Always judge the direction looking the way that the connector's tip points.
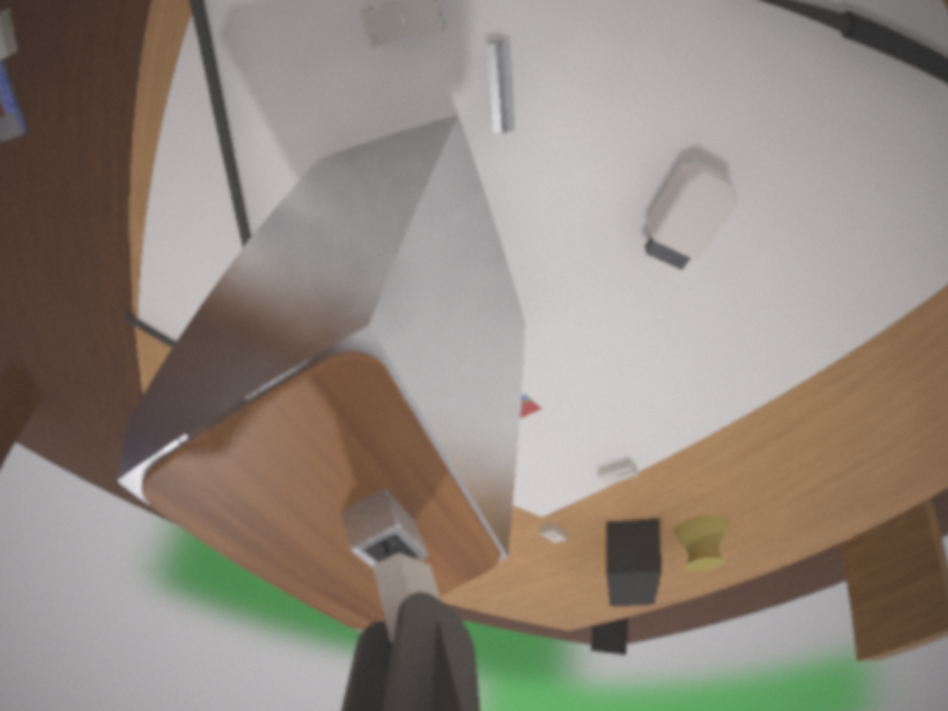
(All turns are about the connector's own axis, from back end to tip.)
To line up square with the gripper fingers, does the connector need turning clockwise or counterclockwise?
Counterclockwise
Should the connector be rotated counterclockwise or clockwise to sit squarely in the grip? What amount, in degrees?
Counterclockwise, 8 deg
